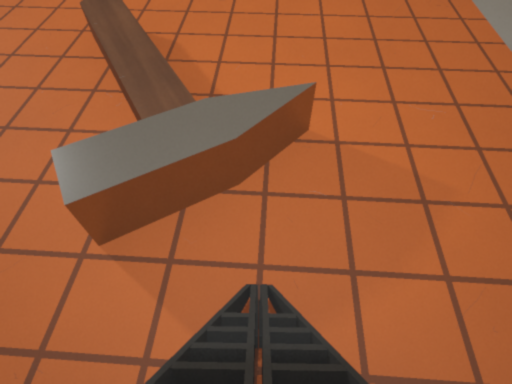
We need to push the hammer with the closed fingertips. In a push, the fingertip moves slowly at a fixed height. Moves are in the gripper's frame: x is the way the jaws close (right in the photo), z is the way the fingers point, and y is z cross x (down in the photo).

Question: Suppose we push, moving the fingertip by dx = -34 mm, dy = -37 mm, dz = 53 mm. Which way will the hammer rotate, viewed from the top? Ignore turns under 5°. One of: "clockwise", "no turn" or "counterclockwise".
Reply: no turn

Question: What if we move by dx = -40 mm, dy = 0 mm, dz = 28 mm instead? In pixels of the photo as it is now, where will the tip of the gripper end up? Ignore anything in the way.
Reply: (157, 246)

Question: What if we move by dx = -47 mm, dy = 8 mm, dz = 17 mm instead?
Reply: (131, 279)

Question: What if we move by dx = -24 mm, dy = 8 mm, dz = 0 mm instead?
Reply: (183, 310)
